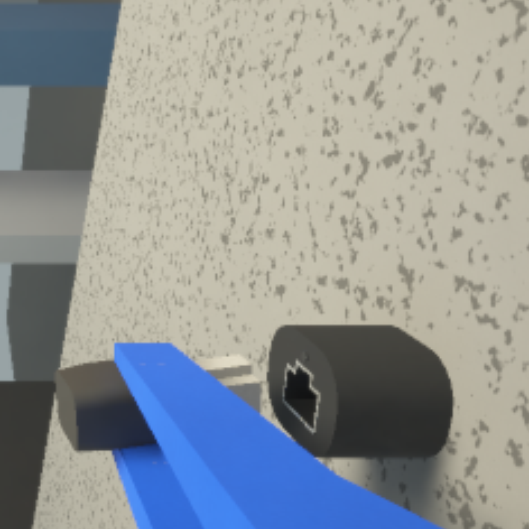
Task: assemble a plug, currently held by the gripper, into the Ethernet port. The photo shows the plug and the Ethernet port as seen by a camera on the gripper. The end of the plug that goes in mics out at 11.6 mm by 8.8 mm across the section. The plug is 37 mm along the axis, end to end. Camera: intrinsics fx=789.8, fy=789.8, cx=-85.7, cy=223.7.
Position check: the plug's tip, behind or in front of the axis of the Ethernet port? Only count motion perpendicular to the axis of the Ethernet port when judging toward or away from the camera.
Behind
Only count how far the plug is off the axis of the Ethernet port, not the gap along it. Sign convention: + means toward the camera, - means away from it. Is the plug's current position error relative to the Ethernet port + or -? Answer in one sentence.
The error is -.
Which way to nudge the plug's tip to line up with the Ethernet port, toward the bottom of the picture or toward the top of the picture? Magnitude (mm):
2.5 mm down
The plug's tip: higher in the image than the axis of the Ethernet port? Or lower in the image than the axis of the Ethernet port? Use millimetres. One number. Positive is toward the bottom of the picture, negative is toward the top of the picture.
-2.5
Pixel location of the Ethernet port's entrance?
(300, 397)
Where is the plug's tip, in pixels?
(246, 384)
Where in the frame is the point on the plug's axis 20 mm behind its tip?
(149, 398)
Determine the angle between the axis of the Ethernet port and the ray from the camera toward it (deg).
65
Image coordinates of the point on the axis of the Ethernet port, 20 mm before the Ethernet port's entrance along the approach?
(197, 397)
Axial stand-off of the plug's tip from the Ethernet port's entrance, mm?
8.2 mm
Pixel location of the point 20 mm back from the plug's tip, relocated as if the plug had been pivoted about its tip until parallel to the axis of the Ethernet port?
(146, 384)
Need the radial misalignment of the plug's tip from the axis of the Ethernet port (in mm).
5.2
